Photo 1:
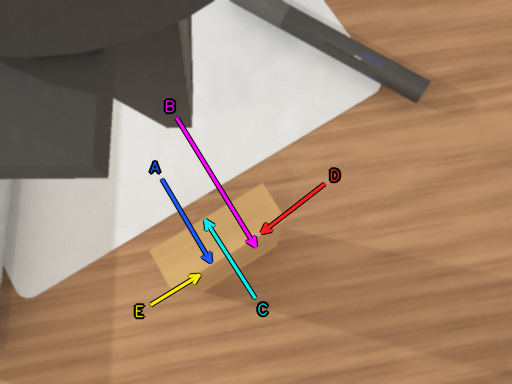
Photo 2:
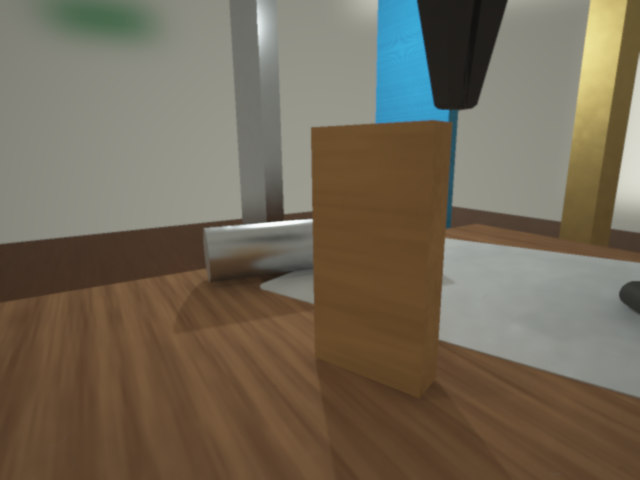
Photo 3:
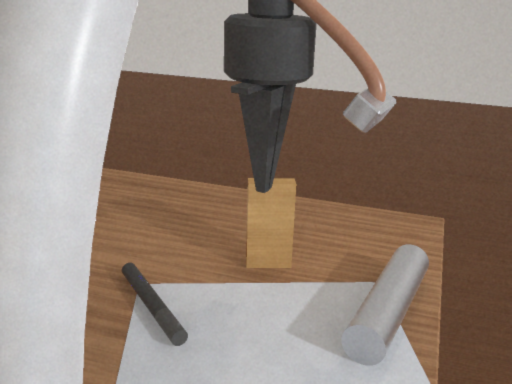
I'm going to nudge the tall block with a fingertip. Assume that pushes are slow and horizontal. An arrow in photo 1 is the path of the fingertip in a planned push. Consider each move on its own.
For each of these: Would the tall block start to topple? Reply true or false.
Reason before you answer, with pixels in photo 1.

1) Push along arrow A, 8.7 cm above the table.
Center of mass: [226, 248]
Path: [162, 180] to [210, 261]
The push is 8.7 cm up, and the edge of the base is 0.9 cm past the center of mass.
Tipping takes table friction over about 0.1, and most tables have more.
Answer: true

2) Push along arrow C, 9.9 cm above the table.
Center of mass: [226, 248]
Path: [254, 297] to [205, 220]
The push is 9.9 cm up, and the edge of the base is 0.9 cm past the center of mass.
Tipping takes table friction over about 0.1, and most tables have more.
Answer: true
